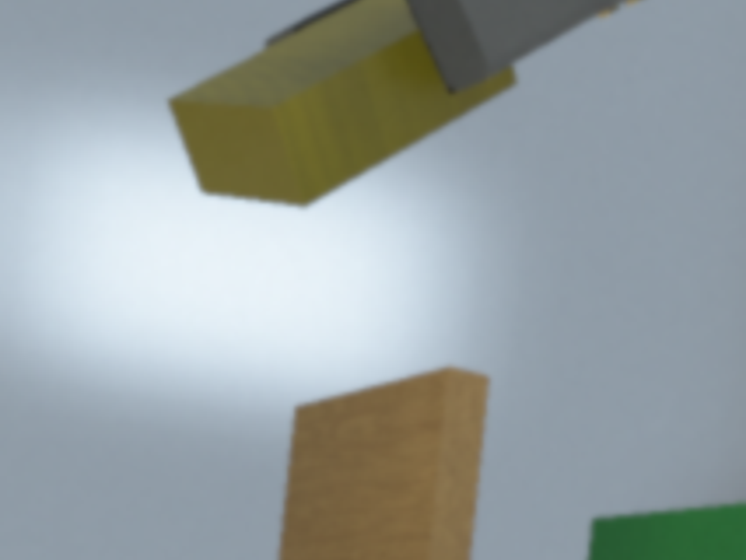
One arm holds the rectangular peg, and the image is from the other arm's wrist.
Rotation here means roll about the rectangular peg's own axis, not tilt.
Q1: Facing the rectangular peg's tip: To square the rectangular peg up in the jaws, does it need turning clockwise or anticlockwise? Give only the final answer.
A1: Anticlockwise

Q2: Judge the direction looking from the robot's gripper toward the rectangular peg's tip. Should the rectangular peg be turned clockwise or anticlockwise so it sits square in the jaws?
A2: Clockwise

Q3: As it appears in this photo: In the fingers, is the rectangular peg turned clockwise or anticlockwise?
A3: Clockwise

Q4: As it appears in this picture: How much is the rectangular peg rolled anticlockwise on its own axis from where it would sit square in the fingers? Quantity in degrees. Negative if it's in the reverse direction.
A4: -17
